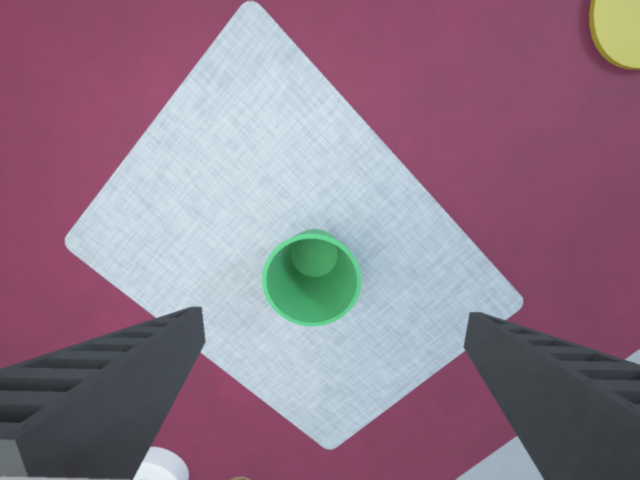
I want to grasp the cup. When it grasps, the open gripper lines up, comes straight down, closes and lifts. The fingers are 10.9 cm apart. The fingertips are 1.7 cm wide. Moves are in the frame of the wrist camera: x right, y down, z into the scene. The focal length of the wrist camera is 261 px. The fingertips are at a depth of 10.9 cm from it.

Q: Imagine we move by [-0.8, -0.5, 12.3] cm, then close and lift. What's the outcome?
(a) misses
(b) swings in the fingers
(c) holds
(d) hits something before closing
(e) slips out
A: c

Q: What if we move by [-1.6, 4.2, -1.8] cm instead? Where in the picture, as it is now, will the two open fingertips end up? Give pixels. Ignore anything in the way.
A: [135, 461] and [450, 469]

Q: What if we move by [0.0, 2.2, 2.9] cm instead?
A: [228, 348] and [435, 353]
